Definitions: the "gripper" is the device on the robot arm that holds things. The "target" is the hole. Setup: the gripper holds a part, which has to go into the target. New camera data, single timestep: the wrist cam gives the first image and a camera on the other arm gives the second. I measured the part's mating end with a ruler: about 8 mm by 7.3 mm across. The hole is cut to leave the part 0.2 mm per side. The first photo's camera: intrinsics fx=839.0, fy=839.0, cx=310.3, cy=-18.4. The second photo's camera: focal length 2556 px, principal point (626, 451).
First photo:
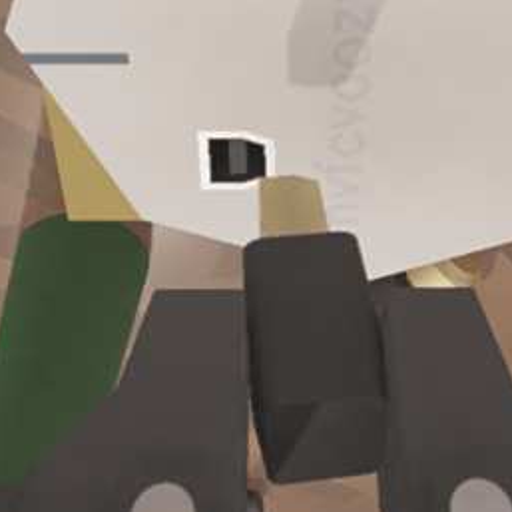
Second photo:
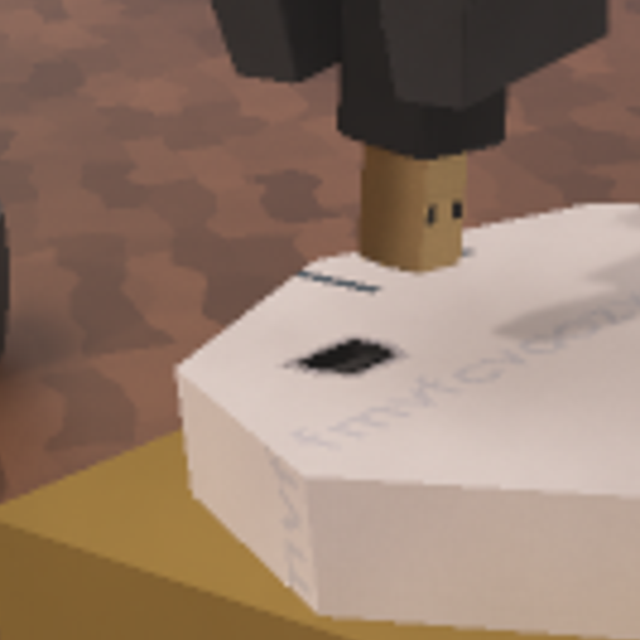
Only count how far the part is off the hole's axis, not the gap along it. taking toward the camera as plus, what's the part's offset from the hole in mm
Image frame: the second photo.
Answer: +2.5 mm
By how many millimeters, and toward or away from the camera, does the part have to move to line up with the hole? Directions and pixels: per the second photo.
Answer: 2.5 mm away from the camera.
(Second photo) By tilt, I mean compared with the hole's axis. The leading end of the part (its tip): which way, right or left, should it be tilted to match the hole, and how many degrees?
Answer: Right, 9°
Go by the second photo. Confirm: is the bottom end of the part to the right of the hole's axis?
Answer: yes
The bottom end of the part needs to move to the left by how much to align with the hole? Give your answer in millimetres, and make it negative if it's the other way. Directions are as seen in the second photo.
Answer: 7.1
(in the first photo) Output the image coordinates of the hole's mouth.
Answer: (237, 160)
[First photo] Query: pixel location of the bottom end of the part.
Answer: (288, 200)
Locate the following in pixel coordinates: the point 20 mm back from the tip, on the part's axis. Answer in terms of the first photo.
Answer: (309, 335)
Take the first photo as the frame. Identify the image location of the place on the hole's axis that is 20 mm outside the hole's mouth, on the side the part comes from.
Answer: (228, 287)
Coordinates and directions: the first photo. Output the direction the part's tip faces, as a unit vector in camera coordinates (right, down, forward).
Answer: [-0.13, -0.44, 0.89]
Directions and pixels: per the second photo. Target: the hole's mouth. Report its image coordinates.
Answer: (349, 358)
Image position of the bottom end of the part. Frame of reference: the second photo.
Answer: (413, 260)
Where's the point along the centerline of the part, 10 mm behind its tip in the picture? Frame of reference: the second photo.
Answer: (419, 160)
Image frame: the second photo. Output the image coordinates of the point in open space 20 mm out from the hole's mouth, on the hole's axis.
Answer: (329, 161)
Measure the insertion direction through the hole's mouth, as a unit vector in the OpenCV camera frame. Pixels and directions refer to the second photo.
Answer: [0.06, 0.93, 0.37]
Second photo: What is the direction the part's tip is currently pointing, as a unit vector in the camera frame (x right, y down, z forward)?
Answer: [-0.09, 0.93, 0.35]
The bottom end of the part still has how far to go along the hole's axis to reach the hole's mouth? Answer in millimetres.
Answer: 10.1 mm
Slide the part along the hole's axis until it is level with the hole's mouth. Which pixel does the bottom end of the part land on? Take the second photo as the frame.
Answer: (422, 359)
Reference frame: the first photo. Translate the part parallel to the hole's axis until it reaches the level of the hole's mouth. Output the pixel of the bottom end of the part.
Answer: (288, 141)
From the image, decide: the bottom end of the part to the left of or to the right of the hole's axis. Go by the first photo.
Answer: right
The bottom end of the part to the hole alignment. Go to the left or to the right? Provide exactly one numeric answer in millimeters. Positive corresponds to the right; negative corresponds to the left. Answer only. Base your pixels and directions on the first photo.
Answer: -6.6
